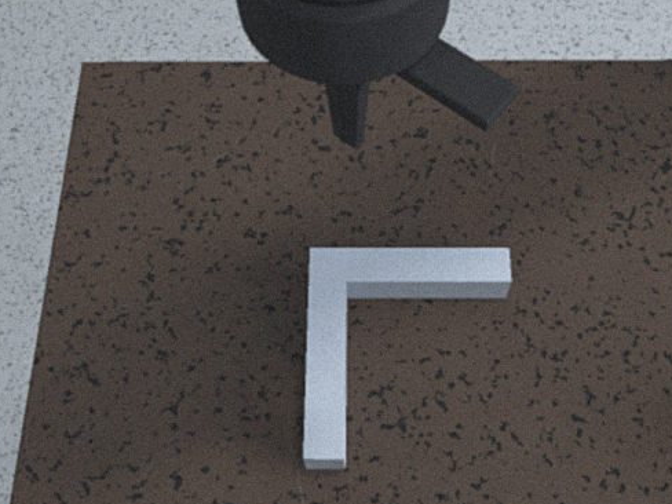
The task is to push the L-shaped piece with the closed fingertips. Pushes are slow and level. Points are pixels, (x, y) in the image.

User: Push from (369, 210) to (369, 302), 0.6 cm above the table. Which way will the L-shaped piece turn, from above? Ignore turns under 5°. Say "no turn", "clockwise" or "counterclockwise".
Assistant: no turn
